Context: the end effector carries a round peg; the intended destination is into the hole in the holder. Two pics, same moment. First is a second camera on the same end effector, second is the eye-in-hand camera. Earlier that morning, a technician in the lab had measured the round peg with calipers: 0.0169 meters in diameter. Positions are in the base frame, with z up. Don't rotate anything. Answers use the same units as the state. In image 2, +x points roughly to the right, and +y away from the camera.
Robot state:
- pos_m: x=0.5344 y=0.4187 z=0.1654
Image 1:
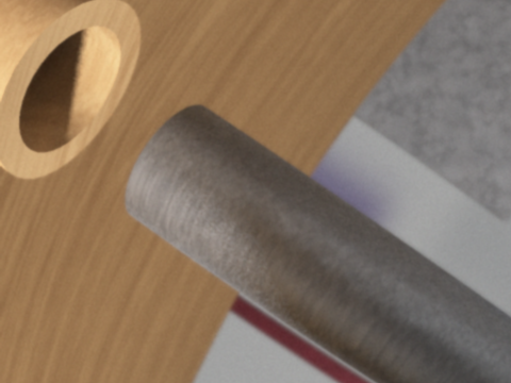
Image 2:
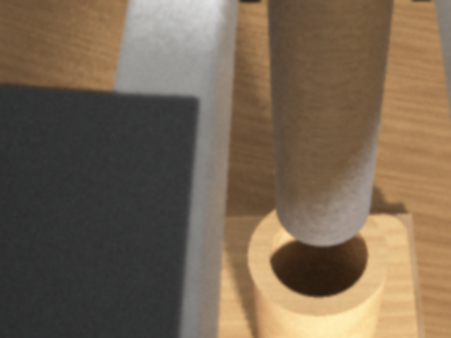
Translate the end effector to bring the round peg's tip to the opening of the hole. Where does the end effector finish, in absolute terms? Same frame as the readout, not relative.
x=0.5341 y=0.4188 z=0.1442

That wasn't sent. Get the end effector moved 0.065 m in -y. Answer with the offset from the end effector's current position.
x=0.0000 y=-0.0650 z=0.0000
